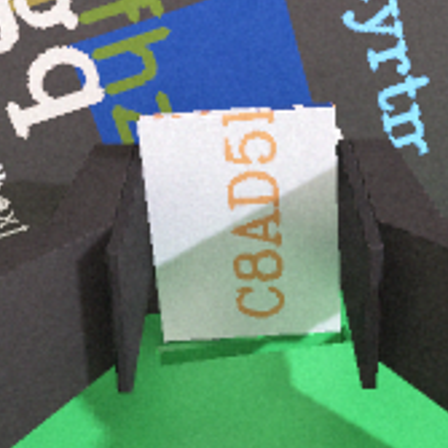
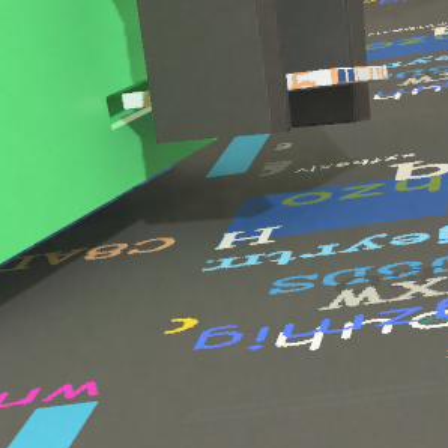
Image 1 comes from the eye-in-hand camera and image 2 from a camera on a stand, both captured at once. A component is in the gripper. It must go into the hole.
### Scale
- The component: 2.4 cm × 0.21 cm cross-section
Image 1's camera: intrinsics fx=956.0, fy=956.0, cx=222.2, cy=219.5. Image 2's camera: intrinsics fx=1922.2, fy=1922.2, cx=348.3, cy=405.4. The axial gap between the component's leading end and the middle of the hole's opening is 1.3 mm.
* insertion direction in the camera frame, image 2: [-0.94, 0.04, 0.34]
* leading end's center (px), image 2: (156, 99)
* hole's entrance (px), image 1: (253, 344)
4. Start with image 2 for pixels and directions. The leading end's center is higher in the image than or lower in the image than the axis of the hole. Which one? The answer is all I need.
lower
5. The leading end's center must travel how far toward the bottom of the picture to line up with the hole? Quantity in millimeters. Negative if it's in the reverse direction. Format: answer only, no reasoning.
-0.7
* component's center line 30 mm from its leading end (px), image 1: (236, 126)
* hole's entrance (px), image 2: (146, 95)
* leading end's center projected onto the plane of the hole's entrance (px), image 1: (252, 341)
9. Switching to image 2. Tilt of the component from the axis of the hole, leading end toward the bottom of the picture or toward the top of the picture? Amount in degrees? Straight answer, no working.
down, 1°
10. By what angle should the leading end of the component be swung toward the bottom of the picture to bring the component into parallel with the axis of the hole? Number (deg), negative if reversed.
-1
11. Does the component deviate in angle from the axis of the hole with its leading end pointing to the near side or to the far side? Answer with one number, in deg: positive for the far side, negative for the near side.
-1
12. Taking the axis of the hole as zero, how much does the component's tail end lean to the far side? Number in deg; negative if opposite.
+1
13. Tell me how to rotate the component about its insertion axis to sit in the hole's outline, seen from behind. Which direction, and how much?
Counterclockwise, 9 degrees
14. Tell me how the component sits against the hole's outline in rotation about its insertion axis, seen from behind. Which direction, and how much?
Clockwise, 9 degrees
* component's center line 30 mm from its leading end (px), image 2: (349, 75)
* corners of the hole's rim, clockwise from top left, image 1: (159, 348), (341, 326), (347, 339), (162, 363)
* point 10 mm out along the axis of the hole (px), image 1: (250, 279)
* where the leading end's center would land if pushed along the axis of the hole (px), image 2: (147, 100)
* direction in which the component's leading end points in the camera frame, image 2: [-0.95, 0.06, 0.32]
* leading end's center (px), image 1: (252, 333)
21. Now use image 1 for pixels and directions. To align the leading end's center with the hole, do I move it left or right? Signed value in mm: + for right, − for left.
+0.1
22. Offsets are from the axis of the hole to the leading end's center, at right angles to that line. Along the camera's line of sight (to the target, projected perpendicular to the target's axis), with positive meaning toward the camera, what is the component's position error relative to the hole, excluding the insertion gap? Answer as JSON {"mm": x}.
{"mm": -0.7}
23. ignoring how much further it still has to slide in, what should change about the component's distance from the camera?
make it closer
